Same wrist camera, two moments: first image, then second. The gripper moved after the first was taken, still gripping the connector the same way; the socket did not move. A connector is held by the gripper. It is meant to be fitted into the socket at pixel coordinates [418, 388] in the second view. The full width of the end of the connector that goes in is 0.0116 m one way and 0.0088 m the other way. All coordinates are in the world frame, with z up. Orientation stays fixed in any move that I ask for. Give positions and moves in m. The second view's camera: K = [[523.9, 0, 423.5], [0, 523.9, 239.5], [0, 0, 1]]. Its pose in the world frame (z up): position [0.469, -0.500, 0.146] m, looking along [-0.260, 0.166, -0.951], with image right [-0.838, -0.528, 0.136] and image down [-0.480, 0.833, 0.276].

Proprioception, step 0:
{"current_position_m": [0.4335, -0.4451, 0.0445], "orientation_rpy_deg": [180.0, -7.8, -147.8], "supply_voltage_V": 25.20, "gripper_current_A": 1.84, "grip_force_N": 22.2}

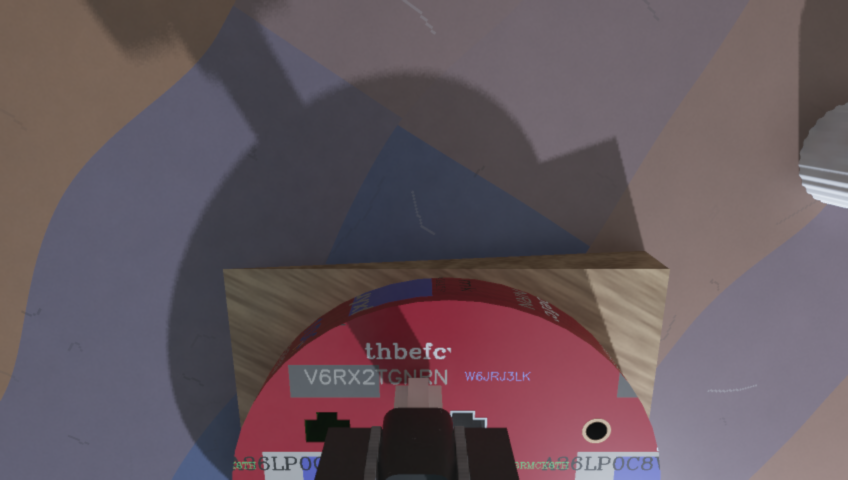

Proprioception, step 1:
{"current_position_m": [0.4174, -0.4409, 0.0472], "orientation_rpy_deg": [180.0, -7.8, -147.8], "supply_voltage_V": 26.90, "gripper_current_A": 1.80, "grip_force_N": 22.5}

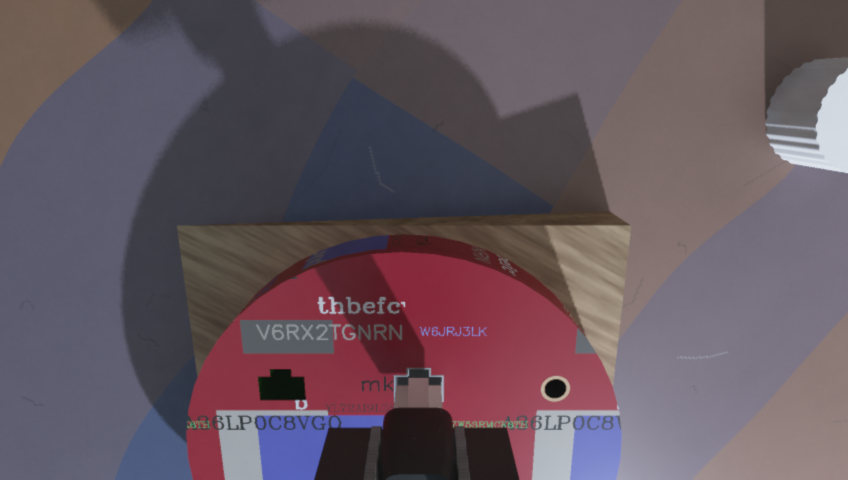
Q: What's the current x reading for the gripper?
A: 0.4174
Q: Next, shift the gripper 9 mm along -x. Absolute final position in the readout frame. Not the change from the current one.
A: [0.4084, -0.4409, 0.0472]
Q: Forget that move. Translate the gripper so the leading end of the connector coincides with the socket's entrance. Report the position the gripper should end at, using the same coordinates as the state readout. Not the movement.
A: [0.4170, -0.4412, 0.0439]
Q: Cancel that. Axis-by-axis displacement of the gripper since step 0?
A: [-0.0161, 0.0042, 0.0027]
